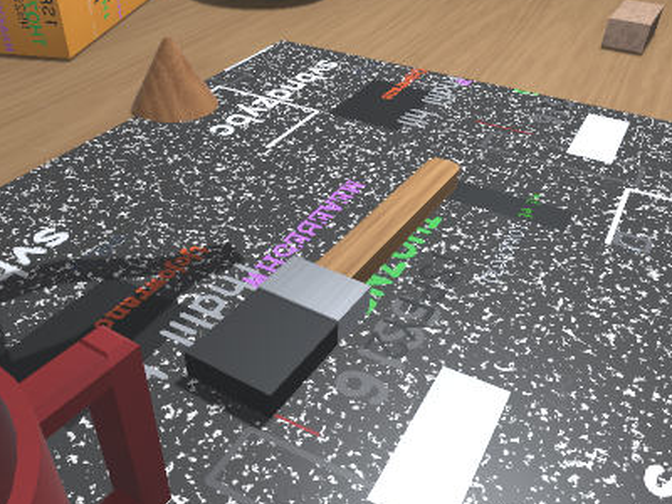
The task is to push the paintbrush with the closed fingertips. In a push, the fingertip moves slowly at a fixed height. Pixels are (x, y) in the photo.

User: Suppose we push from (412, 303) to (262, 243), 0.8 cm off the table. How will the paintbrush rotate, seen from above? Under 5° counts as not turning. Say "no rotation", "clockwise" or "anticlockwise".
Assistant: clockwise
